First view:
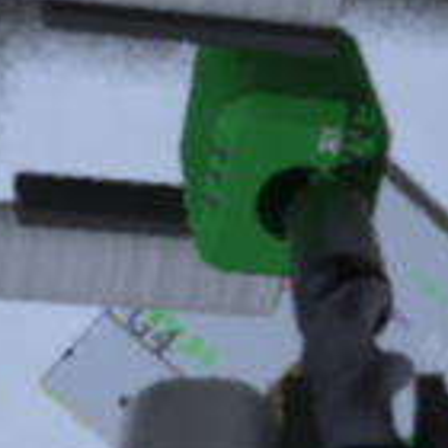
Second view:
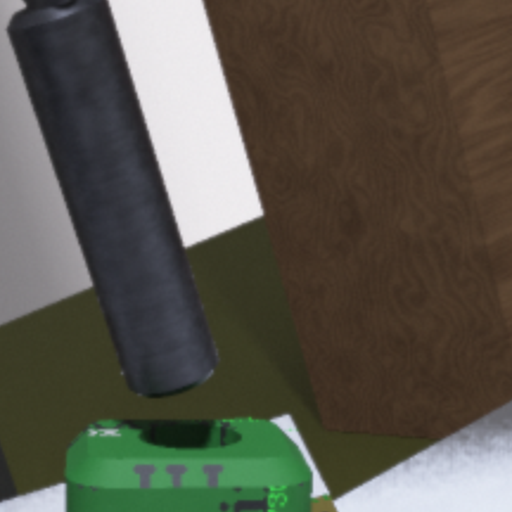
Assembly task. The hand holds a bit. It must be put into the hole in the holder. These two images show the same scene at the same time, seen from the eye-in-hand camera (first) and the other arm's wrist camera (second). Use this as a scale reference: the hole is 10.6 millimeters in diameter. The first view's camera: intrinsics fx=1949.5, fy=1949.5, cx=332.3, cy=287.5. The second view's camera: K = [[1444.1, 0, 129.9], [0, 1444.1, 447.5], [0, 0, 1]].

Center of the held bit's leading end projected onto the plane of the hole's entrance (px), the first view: (321, 195)
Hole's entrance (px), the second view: (190, 436)
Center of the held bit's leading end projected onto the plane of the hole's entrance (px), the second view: (175, 431)
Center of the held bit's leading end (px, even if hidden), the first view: (327, 219)
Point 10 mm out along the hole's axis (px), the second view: (190, 339)
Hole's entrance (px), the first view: (299, 204)

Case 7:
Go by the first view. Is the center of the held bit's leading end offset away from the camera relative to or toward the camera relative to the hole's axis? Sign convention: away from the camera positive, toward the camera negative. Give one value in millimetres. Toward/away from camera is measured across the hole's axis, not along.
0

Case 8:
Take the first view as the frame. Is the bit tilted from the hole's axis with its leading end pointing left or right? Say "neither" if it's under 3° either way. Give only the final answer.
neither

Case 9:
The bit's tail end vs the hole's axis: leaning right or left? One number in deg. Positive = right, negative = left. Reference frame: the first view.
-1
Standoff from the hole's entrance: 5 mm
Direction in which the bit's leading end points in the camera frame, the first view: [-0.04, -0.24, 0.97]

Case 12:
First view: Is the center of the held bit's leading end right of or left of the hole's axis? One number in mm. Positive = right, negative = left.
3

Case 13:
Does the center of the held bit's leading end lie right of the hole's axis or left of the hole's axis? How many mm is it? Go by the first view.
Right, 3 mm
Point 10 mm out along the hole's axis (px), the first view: (311, 248)
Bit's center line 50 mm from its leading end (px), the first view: (349, 334)
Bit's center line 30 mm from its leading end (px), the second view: (84, 98)

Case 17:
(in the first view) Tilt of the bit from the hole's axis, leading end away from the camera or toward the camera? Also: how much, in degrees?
Away, 20°

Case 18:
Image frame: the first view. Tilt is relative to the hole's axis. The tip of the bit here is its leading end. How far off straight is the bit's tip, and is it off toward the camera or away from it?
20°, away from the camera
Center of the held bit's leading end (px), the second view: (175, 380)
